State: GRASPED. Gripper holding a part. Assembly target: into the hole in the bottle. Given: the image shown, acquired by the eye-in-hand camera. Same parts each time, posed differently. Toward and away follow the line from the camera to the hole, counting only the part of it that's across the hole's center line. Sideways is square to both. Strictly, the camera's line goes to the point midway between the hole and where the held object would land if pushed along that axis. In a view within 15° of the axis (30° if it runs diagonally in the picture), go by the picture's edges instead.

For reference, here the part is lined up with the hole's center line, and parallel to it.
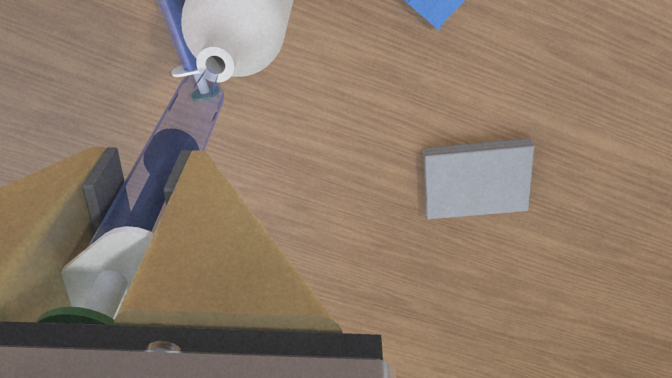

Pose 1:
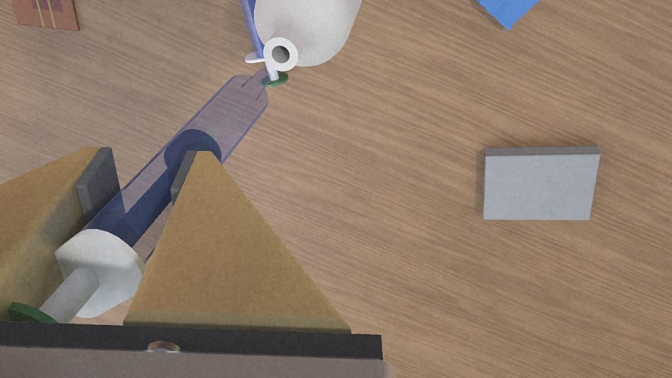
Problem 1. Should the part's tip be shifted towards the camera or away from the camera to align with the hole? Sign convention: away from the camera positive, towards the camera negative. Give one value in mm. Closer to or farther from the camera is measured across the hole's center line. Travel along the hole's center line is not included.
2
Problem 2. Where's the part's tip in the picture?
(264, 75)

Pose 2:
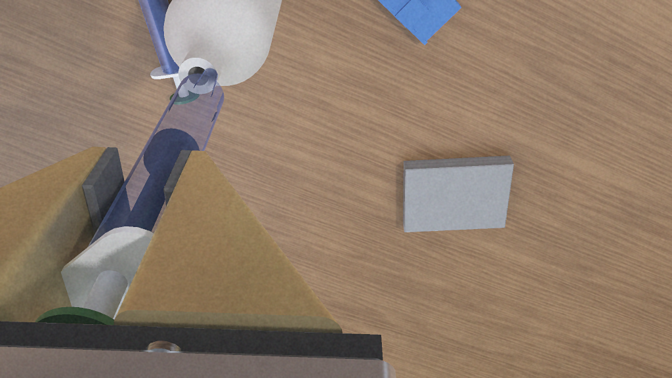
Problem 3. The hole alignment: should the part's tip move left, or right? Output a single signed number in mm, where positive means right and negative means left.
-3
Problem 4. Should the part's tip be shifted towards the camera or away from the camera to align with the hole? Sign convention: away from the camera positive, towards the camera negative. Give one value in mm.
2
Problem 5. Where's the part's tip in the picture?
(210, 74)

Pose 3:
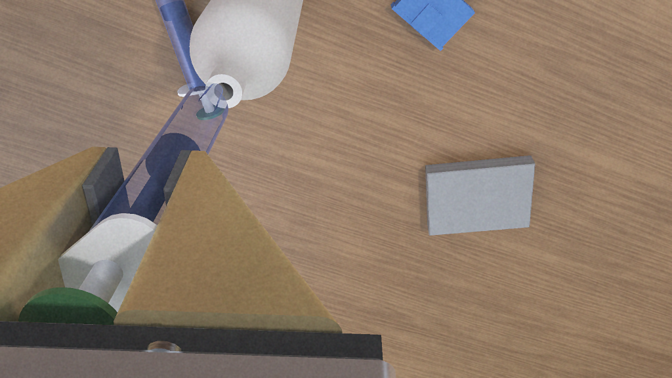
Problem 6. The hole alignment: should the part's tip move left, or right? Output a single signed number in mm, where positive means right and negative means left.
2
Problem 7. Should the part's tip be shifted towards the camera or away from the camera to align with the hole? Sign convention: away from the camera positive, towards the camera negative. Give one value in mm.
3
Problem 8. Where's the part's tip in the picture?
(215, 90)

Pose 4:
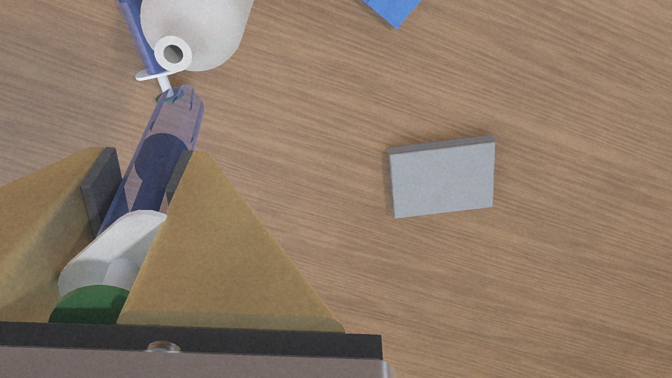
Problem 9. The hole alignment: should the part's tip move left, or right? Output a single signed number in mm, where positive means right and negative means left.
-9
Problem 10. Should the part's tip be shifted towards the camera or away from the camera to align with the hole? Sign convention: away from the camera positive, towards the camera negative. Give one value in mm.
-3
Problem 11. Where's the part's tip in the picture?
(186, 91)

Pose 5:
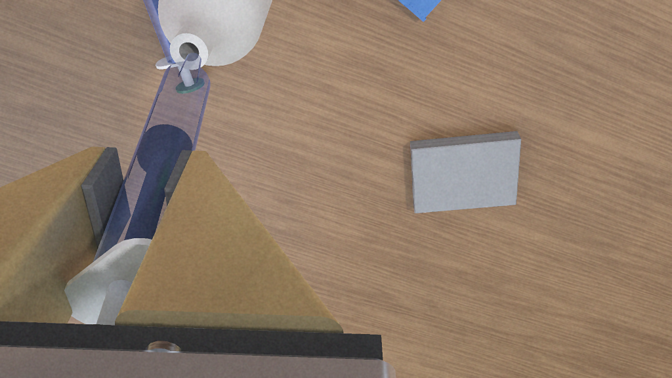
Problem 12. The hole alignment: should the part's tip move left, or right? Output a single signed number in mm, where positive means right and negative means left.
-2
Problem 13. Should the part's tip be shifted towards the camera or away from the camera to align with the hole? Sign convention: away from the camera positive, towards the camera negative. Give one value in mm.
3
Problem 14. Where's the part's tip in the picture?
(193, 59)

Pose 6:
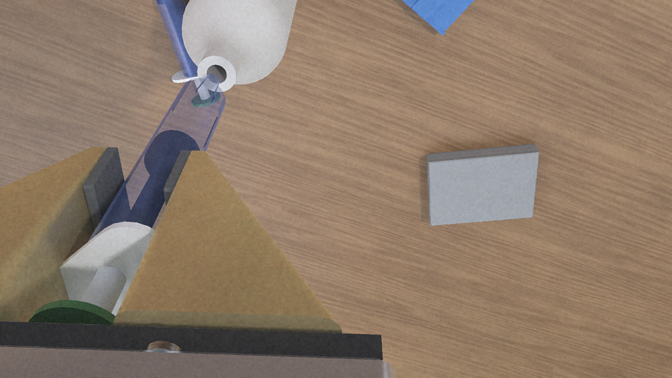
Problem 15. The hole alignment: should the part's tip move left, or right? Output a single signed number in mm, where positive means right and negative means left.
0
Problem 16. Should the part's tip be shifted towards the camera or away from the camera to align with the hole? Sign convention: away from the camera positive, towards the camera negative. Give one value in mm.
-1
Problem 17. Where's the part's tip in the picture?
(212, 80)

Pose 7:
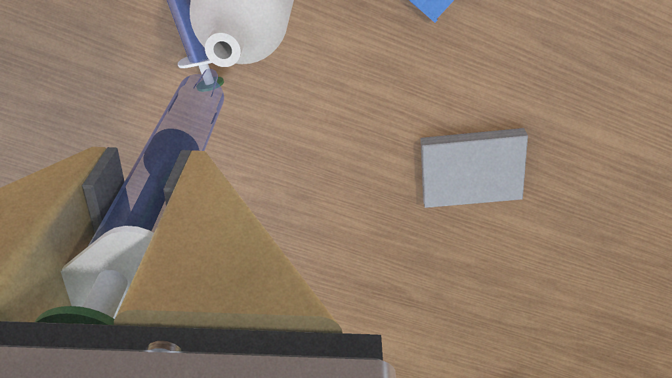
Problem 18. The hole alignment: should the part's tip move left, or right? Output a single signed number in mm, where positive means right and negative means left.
0
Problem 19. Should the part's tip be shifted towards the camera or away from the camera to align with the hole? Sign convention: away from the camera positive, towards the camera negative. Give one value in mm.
0
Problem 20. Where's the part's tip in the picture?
(210, 75)
